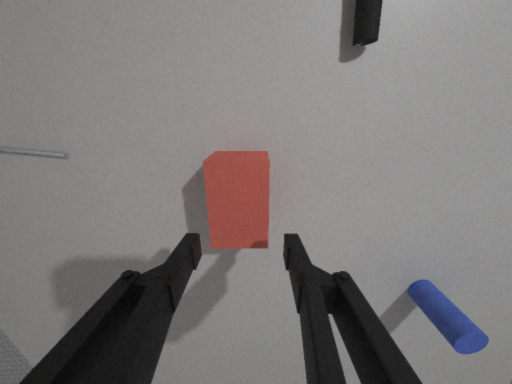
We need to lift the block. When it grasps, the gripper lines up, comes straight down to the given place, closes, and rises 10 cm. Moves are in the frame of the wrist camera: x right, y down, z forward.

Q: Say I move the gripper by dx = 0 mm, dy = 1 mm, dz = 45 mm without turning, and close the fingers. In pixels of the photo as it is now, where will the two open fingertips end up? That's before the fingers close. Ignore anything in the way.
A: (214, 232) and (275, 232)

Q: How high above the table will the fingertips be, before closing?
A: 27 mm

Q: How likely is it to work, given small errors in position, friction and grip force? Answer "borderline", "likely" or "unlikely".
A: borderline
